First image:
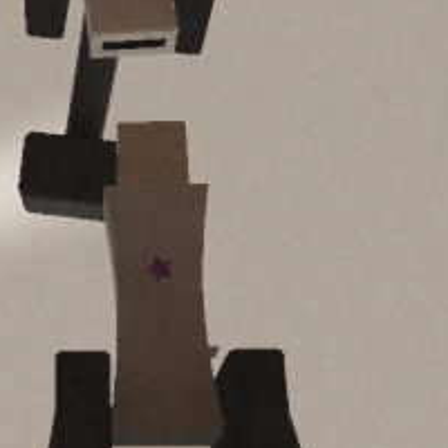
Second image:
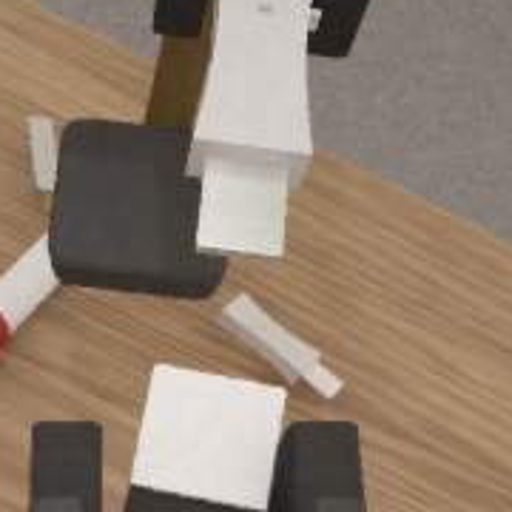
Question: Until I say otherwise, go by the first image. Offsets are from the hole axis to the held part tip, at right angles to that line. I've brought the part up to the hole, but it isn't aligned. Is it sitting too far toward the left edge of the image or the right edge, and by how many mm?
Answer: The right edge, 1 mm
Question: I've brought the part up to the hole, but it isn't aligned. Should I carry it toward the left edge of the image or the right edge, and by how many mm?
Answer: The left edge, 1 mm
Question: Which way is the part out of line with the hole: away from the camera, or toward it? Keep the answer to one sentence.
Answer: It is out of line toward the camera.
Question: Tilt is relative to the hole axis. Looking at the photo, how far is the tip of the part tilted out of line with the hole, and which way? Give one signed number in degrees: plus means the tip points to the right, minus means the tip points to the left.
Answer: 4°
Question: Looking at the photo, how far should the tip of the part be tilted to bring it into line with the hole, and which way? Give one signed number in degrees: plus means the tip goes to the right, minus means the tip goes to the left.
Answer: -4°
